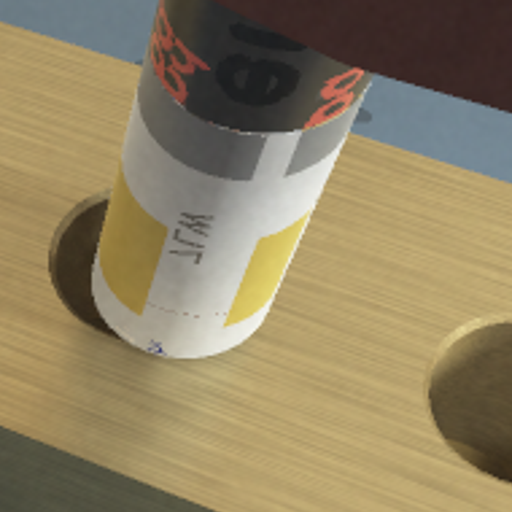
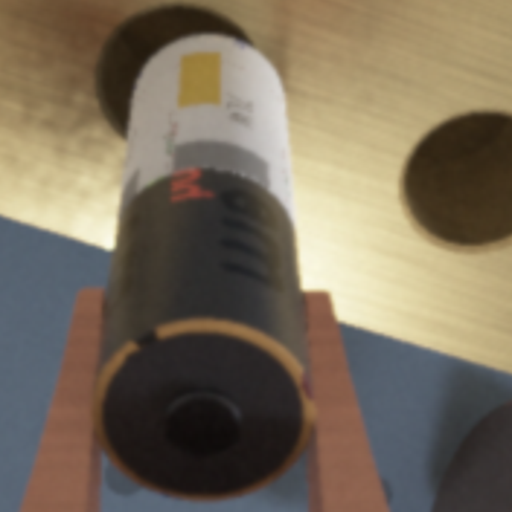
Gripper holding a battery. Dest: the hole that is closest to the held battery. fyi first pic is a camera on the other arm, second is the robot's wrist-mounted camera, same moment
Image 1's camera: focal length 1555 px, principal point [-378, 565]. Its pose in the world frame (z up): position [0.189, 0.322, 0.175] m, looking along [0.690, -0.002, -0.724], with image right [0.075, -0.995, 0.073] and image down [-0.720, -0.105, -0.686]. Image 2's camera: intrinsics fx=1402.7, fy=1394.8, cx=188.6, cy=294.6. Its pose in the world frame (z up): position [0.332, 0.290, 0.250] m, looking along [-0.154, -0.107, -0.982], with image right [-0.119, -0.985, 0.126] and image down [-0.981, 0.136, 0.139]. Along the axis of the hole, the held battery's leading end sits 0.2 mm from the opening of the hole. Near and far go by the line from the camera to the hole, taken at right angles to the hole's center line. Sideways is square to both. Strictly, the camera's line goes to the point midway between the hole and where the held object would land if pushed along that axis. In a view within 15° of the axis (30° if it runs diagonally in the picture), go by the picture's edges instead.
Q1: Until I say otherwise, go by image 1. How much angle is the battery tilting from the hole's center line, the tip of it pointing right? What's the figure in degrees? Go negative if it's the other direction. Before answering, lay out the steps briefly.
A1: Tip at [180, 285]
30 mm back along its center line: [244, 98]
If it were straight, that would be at [247, 98]
The difference has a component of 3.2 px left
At about 11.84 px/mm, that's 3.2 / 11.84 = 0.3 mm
Its back end leans asin(0.3 / 30) = 1° that way, so its tip points right
So: 1

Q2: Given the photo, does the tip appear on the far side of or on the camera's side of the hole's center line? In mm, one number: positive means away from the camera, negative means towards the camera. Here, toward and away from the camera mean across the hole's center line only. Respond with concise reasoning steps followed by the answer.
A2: Image 1: tip at [180, 285], hole at [145, 261]
Image 2: tip at [208, 105], hole at [178, 82]
Let g be the gap along the axis, d the offset away from image 1's camera, and s the offset to the right in image 1
s ≈ 4.2 mm
In image 1 it looks -1.5 mm out along the axis: 0.57 g + 0.82 d - 0.02 s = -1.5
In image 2 it looks 2.5 mm out along the axis: 0.37 g - 0.91 d + 0.18 s = 2.5
Solving: g = 0.2 mm, d = -1.8 mm
So: -1.8
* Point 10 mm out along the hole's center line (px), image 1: [163, 206]
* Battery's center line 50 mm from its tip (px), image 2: [204, 321]
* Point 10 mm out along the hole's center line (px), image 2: [177, 115]
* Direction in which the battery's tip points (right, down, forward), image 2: [0.02, -0.51, 0.86]
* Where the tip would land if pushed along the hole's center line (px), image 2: [208, 104]
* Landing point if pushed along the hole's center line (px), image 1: [179, 286]
